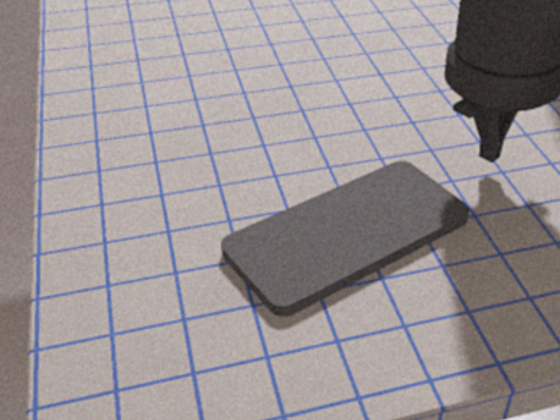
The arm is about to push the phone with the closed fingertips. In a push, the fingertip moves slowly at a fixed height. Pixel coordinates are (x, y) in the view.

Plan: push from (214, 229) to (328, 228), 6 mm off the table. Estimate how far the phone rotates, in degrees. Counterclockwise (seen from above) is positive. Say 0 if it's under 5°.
12
